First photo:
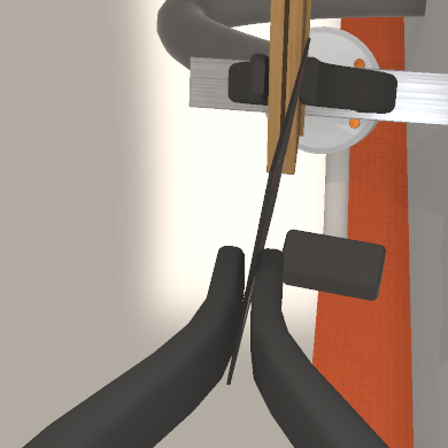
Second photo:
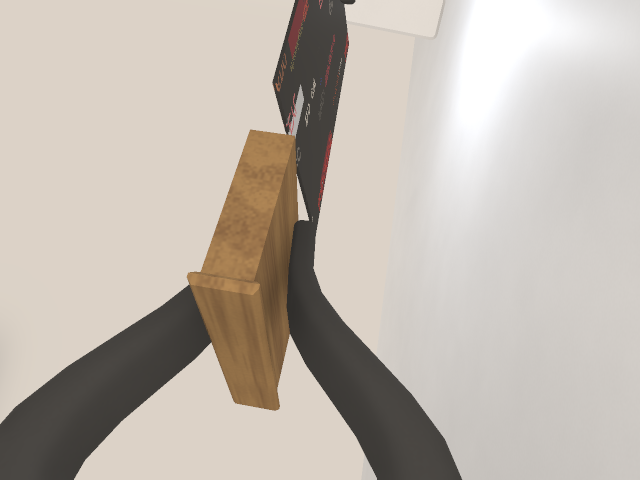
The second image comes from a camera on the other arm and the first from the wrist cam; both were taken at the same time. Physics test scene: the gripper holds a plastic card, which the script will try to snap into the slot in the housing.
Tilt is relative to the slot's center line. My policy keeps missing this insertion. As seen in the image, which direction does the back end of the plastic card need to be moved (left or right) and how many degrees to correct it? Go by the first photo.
Right, 2 degrees
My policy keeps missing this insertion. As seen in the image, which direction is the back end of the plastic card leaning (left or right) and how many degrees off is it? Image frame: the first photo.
Left, 2 degrees
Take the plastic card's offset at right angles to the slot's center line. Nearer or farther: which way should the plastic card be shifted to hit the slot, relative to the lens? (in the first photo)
Nearer
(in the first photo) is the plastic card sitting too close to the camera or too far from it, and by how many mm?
too far from the camera, 9.9 mm
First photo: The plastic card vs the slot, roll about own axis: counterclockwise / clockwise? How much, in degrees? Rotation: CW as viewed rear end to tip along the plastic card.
Clockwise, 9°
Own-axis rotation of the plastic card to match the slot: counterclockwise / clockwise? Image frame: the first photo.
Counterclockwise
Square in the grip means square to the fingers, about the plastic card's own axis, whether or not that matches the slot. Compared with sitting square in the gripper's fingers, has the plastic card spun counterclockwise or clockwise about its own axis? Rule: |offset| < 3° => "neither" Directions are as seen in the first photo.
Clockwise
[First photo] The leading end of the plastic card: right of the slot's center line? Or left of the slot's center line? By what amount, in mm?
Right, 4.3 mm
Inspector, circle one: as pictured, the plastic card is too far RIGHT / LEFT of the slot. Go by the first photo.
Right
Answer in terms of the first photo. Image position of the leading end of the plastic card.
(290, 125)
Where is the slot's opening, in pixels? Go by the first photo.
(284, 82)
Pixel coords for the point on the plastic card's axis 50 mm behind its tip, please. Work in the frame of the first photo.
(270, 204)
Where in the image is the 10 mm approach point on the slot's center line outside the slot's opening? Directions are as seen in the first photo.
(281, 94)
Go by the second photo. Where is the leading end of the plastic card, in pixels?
(297, 171)
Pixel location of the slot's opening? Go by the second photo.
(280, 220)
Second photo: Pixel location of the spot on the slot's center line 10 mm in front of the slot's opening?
(288, 189)
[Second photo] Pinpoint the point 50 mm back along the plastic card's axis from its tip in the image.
(324, 42)
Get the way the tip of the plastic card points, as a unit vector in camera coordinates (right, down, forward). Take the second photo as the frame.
[-0.14, 0.82, -0.55]
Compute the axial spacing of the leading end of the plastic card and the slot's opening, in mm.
8.0 mm
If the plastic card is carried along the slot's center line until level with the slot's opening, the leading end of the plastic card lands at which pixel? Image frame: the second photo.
(290, 196)
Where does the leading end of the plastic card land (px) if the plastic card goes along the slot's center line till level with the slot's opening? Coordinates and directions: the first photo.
(292, 115)
